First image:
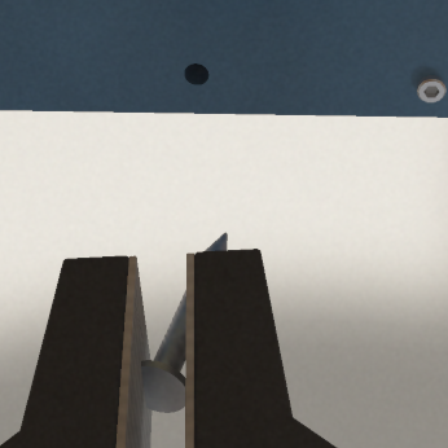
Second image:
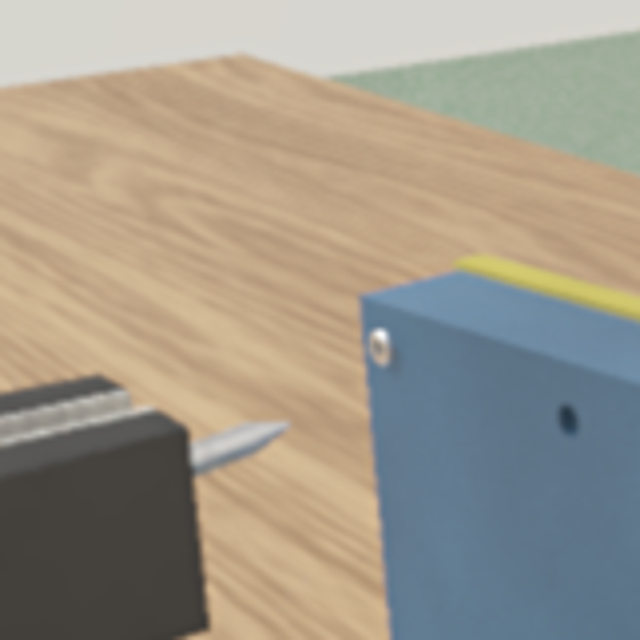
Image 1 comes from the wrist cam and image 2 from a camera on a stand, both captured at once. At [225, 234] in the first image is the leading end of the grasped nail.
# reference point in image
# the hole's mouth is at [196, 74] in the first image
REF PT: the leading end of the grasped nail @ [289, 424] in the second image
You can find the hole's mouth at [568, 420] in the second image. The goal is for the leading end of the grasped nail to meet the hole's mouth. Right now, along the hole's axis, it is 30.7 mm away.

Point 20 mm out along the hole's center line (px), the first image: [179, 149]
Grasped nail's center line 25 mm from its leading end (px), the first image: [167, 364]
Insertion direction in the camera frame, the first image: [0.09, -0.65, 0.76]
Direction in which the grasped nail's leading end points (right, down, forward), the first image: [0.27, -0.63, 0.73]
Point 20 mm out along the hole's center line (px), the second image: [419, 468]
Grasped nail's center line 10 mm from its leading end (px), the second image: [214, 452]
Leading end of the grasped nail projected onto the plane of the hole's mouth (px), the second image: [525, 355]
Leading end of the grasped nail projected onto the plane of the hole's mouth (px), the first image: [244, 109]

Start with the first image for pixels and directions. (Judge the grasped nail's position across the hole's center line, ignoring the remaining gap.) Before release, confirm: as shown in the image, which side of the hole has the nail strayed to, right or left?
Right

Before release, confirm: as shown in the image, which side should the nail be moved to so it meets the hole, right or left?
Left

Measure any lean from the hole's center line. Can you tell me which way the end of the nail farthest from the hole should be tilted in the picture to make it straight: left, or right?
Right

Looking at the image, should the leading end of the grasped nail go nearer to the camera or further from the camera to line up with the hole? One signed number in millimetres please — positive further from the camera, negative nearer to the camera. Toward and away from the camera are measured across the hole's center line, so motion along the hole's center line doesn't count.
-4.7

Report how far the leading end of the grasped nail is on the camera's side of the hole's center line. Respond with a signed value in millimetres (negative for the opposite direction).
-4.7

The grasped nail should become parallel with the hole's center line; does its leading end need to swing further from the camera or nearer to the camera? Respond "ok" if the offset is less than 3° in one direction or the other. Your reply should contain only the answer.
ok

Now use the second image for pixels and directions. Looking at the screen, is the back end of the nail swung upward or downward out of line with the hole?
downward

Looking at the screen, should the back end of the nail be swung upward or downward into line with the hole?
upward
